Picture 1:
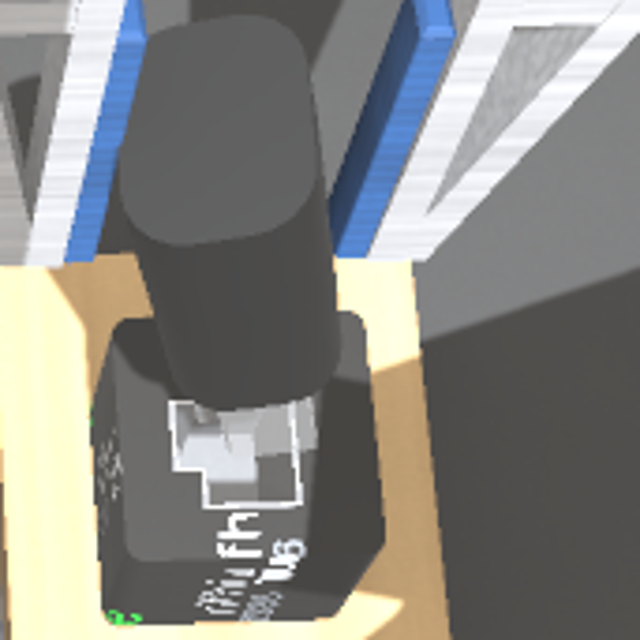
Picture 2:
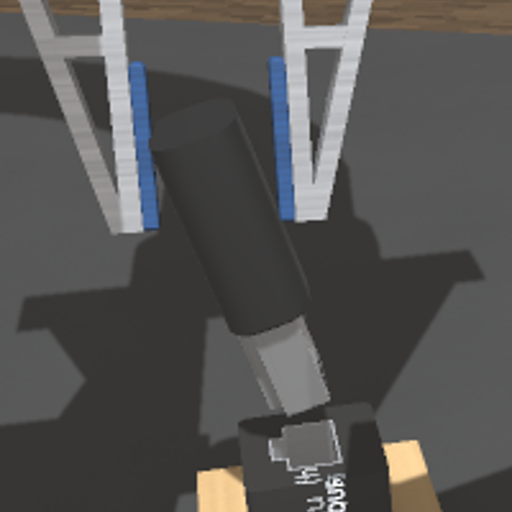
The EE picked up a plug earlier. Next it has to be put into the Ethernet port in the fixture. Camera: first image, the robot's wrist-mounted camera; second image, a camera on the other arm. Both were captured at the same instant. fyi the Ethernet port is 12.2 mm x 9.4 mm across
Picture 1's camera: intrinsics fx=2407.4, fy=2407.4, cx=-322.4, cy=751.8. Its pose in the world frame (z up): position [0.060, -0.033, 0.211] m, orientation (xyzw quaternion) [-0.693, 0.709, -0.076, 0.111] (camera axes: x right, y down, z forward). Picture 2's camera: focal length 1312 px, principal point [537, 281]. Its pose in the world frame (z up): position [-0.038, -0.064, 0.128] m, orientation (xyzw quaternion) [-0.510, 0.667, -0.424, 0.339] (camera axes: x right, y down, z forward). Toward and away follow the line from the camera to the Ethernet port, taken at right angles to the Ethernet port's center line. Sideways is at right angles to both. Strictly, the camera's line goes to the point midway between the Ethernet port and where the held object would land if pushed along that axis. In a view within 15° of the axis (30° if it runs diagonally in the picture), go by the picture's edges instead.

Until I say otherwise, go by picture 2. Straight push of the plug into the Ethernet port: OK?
Not yet. Swing the plug's top 15° right and 2° farther from the camera, pivoting on its bottom. Then slide it straight in.
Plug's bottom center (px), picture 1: [267, 385]
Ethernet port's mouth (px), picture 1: [247, 433]
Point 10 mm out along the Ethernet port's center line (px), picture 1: [269, 384]
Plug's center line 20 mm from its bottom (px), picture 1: [246, 285]
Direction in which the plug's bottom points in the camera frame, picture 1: [0.30, 0.22, 0.93]
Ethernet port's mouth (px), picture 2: [311, 444]
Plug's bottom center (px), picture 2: [305, 389]
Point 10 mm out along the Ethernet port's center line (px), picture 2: [305, 386]
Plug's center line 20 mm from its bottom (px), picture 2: [257, 277]
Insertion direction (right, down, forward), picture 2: [0.02, 0.91, 0.41]
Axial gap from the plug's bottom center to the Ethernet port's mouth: 9 mm
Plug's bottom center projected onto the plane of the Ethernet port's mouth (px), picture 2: [311, 444]
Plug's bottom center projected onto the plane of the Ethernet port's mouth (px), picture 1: [246, 432]
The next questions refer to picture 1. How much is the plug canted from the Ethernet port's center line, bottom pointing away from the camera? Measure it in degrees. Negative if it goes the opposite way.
8
